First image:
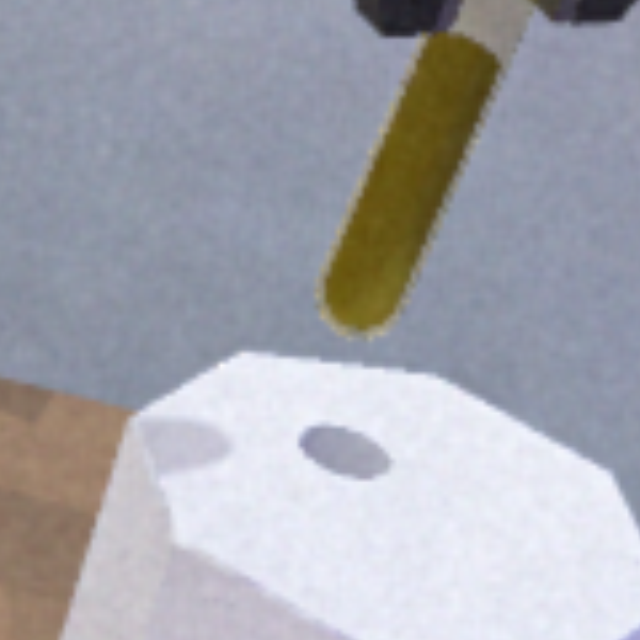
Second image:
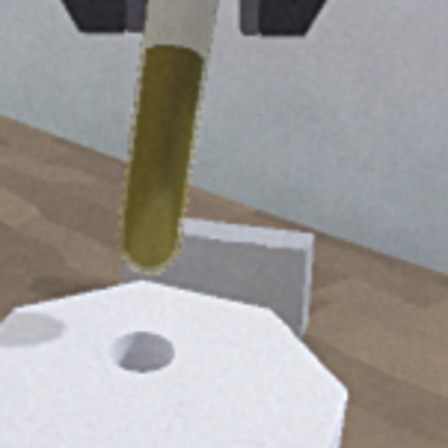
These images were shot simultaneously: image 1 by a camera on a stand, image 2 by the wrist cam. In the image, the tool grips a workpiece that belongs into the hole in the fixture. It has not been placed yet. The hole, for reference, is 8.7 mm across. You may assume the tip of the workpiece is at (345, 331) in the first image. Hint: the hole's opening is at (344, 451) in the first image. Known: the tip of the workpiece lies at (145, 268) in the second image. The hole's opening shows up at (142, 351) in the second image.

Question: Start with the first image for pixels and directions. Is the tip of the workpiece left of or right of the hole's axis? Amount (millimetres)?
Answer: Left, 3.4 mm

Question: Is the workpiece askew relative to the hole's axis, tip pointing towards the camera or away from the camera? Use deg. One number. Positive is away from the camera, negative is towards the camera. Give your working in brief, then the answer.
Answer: Tip at (345, 331)
30 mm back along its center line: (466, 46)
If it were straight, that would be at (438, 45)
The difference has a component of 8.9 px away from the camera
At about 4.8 px/mm, that's 8.9 / 4.8 = 1.9 mm
Its rear end leans asin(1.9 / 30) = 4° that way, so its tip points towards the camera
Answer: -4

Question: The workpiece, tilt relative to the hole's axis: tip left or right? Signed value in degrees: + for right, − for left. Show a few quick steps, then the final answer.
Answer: Tip at (345, 331)
30 mm back along its center line: (466, 46)
If it were straight, that would be at (438, 45)
The difference has a component of 27.4 px right
At about 11.46 px/mm, that's 27.4 / 11.46 = 2.4 mm
Its rear end leans asin(2.4 / 30) = 5° that way, so its tip points left
Answer: -5

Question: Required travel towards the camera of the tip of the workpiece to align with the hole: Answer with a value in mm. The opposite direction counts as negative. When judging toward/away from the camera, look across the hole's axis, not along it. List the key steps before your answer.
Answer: The first image: tip at (345, 331), hole at (344, 451)
The second image: tip at (145, 268), hole at (142, 351)
Let g be the gap along the axis, d the offset away from the first image's camera, and s the offset to the right in the first image
s ≈ -3.4 mm
In the first image it looks 10.3 mm out along the axis: 0.87 g + 0.49 d = 10.3
In the second image it looks 0.4 mm across the axis (right is positive): 0.71 d + 0.71 s = 0.4
Solving: g = 9.6 mm, d = 4.0 mm
Answer: 4.0

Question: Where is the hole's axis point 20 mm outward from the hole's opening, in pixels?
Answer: (406, 265)

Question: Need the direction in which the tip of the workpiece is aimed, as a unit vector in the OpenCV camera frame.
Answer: [-0.31, 0.87, 0.39]

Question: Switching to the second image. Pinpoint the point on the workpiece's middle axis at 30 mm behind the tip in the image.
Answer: (175, 51)

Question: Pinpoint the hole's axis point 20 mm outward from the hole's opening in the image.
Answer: (143, 219)

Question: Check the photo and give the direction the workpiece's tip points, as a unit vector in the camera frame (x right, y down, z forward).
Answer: [-0.15, 0.91, 0.38]

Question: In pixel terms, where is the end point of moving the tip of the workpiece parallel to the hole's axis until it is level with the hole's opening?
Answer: (145, 327)

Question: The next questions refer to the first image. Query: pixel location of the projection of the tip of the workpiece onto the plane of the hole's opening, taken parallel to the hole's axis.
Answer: (316, 419)

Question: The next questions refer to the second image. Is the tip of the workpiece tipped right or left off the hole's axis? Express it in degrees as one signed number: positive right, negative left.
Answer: -6
